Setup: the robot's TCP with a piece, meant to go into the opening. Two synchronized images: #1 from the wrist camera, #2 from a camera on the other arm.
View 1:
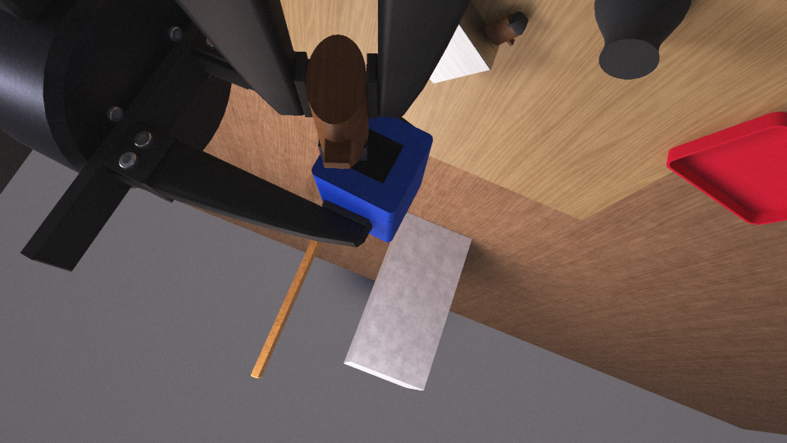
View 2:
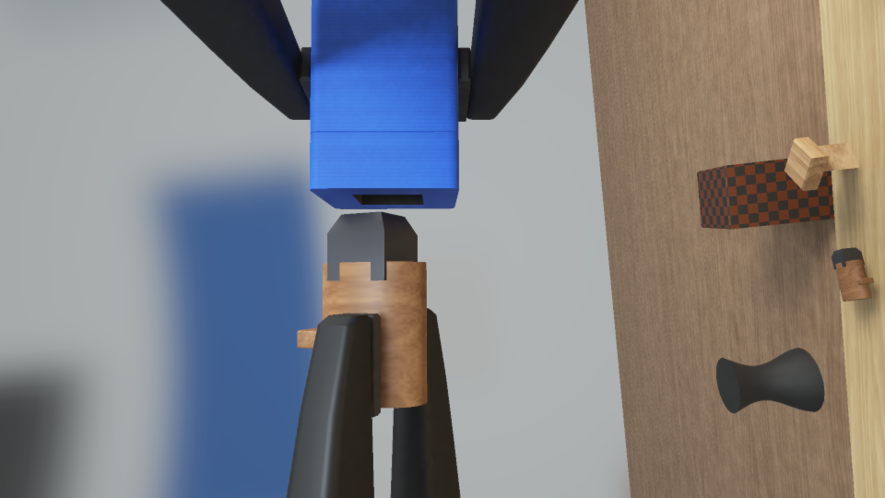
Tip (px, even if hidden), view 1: (346, 144)
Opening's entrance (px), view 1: (373, 154)
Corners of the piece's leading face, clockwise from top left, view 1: (331, 130), (362, 131), (361, 159), (330, 158)
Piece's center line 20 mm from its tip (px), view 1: (340, 106)
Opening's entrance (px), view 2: (390, 199)
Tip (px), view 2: (373, 215)
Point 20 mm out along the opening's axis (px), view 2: (390, 308)
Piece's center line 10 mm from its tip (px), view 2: (373, 273)
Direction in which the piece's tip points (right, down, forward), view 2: [-0.01, -1.00, 0.06]
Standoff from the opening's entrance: 4 mm
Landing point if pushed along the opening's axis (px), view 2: (373, 194)
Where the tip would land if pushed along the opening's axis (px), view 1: (347, 150)
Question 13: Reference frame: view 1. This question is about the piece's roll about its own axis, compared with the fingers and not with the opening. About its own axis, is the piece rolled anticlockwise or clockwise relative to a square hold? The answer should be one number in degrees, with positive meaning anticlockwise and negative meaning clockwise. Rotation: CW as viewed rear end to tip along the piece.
-1
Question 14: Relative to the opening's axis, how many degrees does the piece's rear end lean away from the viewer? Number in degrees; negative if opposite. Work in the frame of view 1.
0
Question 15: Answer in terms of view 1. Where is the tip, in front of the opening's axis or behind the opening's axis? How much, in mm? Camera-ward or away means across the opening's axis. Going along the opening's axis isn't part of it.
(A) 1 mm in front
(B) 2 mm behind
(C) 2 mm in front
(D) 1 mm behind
B
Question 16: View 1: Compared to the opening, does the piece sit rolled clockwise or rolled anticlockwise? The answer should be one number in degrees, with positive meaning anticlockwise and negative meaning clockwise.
+26
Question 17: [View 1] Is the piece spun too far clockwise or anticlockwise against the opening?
anticlockwise
